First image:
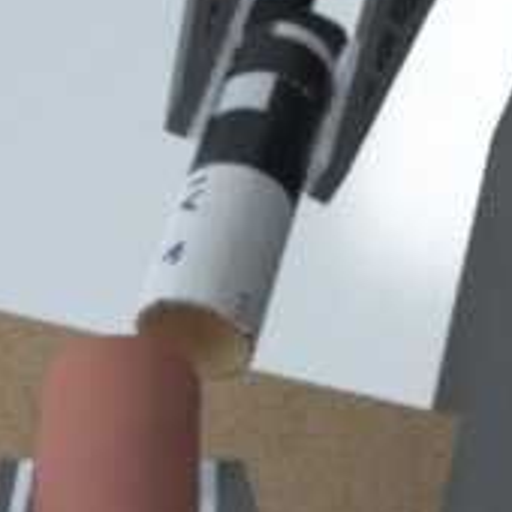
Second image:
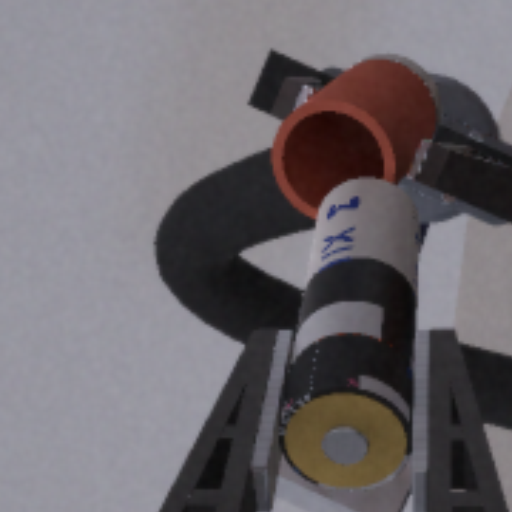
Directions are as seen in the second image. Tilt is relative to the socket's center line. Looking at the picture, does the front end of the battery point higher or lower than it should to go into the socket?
higher

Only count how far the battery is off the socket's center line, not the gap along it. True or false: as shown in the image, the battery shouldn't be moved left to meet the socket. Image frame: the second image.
False

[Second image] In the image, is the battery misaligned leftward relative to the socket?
No

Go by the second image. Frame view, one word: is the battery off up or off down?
down

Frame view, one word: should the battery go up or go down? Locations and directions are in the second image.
up

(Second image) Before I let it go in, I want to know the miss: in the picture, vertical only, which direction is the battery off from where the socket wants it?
Down

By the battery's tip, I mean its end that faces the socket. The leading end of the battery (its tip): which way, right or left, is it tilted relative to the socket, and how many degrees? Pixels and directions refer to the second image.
Left, 12°

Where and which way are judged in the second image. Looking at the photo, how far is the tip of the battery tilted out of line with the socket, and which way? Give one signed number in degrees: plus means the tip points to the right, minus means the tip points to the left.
-12°

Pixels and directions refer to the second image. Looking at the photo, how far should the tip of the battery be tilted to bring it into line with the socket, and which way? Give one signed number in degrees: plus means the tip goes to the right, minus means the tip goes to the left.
12°
